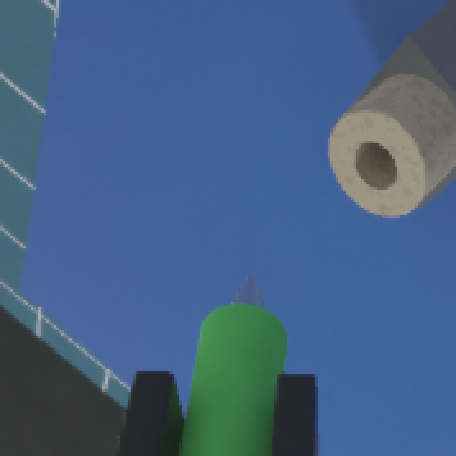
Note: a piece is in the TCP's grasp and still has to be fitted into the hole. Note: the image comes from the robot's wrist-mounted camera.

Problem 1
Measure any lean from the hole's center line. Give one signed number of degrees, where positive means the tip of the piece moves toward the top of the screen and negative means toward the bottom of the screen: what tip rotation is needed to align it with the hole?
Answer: -24
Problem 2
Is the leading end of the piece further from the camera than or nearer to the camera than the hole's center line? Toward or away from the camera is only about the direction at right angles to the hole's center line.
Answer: Further
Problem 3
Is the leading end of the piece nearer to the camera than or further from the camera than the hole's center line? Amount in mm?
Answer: Further, 1.3 mm
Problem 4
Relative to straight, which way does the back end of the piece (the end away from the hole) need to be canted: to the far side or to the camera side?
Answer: Far side
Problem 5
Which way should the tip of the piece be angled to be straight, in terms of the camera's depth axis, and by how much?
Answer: Toward the camera, 21°
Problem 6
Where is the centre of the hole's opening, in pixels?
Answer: (375, 166)
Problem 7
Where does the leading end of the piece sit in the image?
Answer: (251, 278)
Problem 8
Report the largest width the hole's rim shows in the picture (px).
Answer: 52 px
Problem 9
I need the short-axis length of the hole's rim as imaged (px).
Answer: 38 px
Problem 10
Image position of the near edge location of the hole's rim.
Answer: (389, 152)
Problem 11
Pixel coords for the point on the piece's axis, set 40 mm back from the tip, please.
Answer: (231, 437)
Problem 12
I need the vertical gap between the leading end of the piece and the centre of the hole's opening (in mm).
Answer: 44.8 mm
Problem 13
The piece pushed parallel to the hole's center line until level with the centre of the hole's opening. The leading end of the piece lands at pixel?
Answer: (370, 167)
